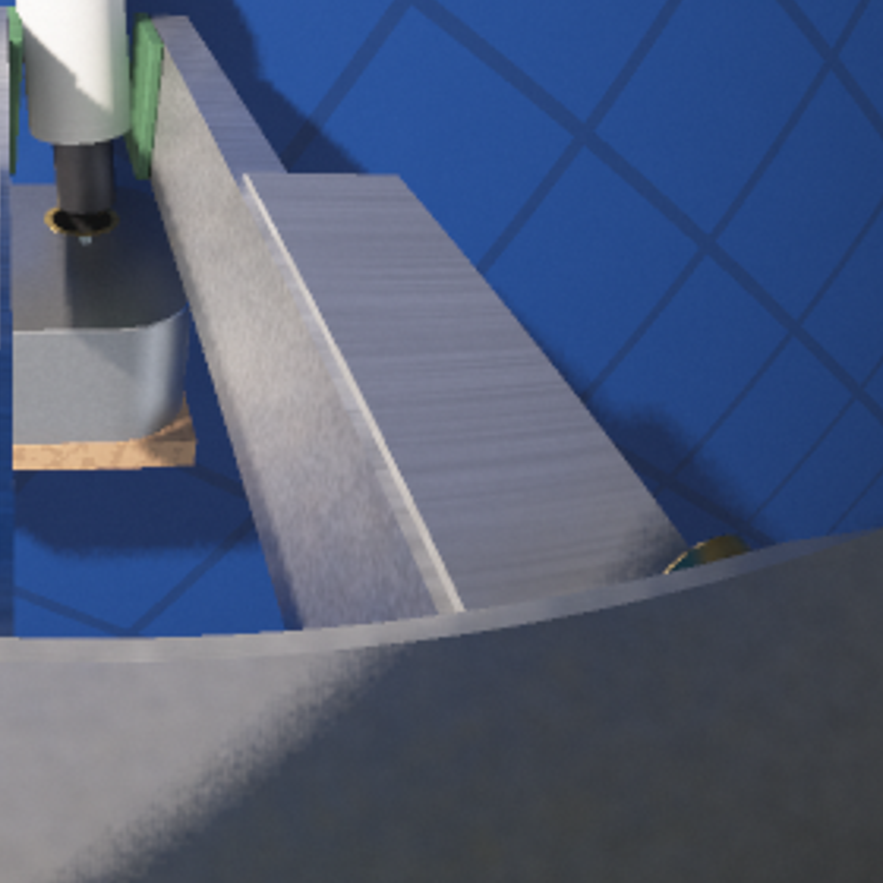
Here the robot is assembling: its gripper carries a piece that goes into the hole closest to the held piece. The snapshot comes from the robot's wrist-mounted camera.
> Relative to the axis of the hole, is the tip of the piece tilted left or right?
Right
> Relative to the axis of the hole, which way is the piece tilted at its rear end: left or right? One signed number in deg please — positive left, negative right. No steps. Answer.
5
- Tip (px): [87, 209]
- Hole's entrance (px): [81, 219]
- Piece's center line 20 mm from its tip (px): [78, 88]
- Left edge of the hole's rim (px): [51, 218]
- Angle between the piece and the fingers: 92°
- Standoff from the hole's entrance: 1.8 mm
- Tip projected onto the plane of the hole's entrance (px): [87, 219]
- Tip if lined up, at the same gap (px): [82, 209]
